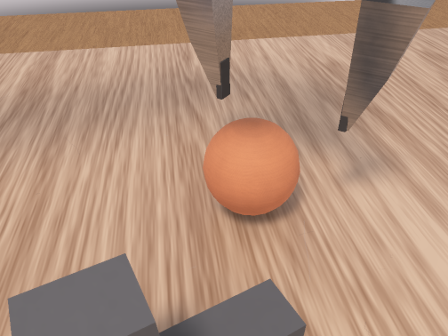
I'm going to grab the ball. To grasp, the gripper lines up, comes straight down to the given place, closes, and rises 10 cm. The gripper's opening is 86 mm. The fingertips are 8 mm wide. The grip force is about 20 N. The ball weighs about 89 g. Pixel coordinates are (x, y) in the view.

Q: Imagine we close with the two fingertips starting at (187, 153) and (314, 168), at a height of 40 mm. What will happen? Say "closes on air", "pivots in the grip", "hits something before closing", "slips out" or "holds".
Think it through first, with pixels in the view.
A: Way in: clear.
The fingers overlap it by 26 mm from their tips.
Width at the pads: 63 mm
Once gripped, the pads press on it about 10° from head-on.
Weight: about 89 g
Center of mass: (251, 167), 3 mm horizontally from the middle of where it's gripped
The pads can hold that.
Answer: holds
